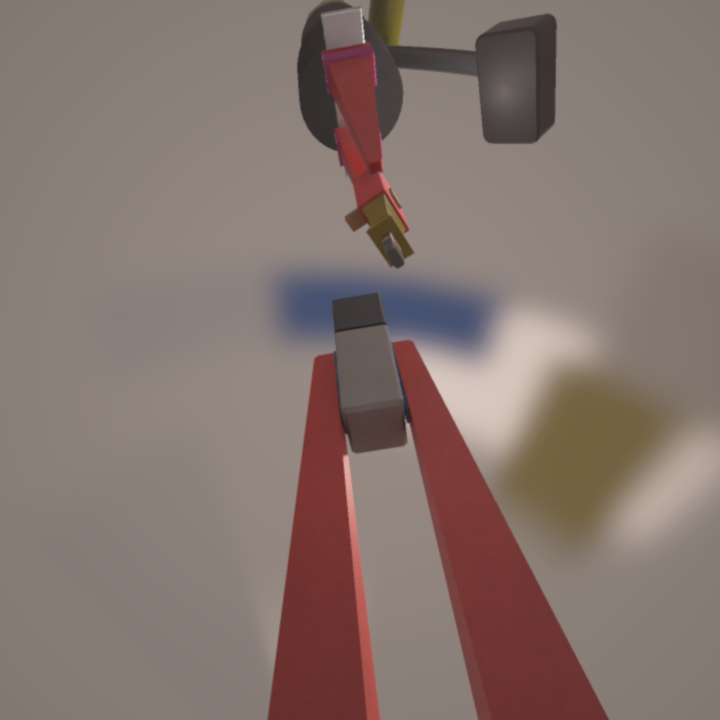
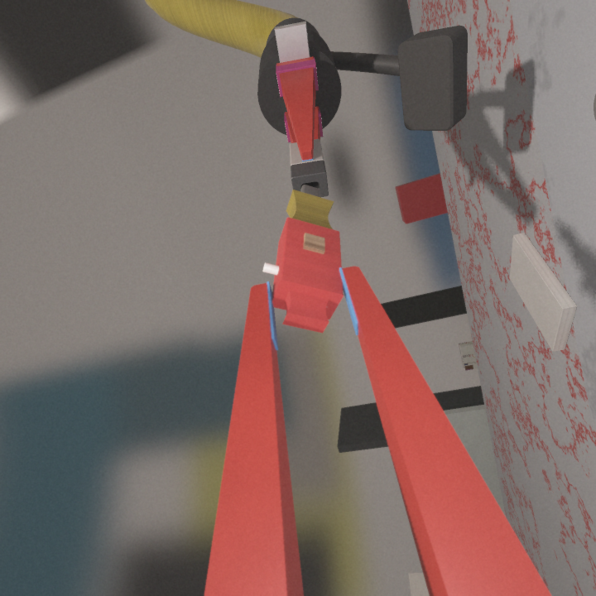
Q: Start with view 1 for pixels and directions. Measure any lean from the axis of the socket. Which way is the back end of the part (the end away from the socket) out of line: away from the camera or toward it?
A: Away from the camera
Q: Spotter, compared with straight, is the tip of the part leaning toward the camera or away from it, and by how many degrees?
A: Toward the camera, 5°
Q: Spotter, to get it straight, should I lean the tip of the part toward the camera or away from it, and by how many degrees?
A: Away from the camera, 5°
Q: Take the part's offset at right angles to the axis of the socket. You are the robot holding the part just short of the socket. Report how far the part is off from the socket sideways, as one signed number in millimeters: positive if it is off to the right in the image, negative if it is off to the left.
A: +16.0 mm
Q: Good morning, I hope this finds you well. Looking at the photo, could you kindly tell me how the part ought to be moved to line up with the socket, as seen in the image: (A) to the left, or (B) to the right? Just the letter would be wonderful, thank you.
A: A
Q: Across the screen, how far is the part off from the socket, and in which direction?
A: 16.0 mm to the right
